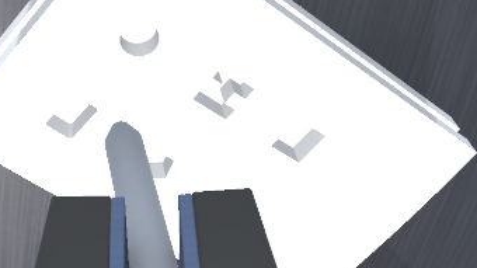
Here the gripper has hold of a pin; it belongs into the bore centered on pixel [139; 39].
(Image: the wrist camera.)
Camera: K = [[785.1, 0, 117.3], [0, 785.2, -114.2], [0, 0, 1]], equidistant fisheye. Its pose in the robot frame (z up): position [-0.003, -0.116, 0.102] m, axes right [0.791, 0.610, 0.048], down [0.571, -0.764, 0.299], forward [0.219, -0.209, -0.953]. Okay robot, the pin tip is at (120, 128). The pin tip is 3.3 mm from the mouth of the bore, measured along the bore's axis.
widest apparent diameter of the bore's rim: 40 px
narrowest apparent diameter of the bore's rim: 34 px
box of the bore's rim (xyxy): [119, 22, 159, 57]
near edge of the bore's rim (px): (137, 22)
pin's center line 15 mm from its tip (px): (137, 200)
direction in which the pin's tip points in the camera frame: [-0.13, -0.31, 0.94]
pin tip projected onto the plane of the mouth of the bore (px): (119, 115)
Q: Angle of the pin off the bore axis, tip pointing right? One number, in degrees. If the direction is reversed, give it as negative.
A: -5
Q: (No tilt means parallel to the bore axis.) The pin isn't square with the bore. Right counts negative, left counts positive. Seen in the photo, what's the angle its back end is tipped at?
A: -5°
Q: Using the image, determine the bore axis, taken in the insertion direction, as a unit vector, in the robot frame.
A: [0.00, 0.00, -1.00]
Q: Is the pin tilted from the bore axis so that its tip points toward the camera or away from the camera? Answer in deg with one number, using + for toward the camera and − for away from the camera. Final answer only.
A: 1
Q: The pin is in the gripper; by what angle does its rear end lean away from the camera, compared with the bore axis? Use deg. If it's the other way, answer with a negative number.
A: 1
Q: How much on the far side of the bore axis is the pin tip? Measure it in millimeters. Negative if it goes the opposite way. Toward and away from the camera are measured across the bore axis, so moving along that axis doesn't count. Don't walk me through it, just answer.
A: 11.6
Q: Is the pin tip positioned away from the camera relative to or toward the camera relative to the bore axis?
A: away
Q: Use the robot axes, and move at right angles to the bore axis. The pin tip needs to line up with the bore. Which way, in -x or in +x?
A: -x
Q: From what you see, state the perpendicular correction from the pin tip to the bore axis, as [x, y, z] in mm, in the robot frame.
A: [-5.2, 11.1, 0.0]
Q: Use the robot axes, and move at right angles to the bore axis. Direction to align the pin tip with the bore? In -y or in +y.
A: +y
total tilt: 5°
